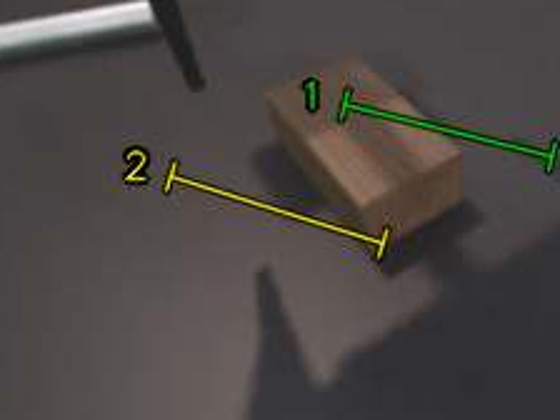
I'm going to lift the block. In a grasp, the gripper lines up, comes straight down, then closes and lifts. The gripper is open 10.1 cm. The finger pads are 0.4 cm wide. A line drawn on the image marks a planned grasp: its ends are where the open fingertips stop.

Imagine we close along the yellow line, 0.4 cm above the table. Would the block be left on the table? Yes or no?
Yes
